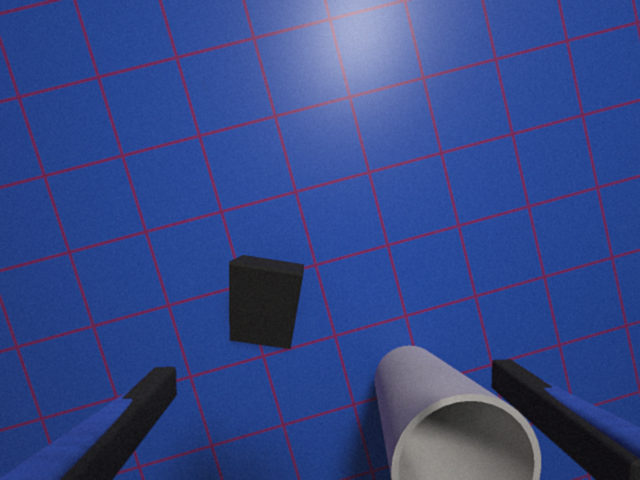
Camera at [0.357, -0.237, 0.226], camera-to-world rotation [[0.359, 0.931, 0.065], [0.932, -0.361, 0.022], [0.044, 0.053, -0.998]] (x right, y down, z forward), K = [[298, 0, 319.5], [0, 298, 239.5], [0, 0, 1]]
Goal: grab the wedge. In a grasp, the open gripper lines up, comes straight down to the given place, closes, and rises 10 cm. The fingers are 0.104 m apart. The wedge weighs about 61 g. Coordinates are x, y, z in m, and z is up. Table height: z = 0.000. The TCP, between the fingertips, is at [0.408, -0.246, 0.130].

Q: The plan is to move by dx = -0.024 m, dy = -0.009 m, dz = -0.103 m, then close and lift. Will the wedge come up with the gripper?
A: No

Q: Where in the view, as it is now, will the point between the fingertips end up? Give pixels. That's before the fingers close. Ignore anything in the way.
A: [295, 270]

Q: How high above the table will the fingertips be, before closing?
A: 0.027 m

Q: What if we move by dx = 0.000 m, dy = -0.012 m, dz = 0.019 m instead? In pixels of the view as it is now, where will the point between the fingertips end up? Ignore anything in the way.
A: [301, 430]

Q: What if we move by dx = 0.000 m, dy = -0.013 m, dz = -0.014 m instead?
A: [302, 370]

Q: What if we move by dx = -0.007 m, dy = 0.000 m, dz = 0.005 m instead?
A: [331, 365]

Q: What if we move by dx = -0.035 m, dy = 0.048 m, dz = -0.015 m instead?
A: [419, 225]

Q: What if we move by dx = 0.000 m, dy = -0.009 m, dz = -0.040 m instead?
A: [311, 340]

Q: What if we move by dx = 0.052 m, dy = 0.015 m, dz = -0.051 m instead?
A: [390, 406]

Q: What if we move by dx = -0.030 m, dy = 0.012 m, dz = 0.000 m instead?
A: [338, 280]
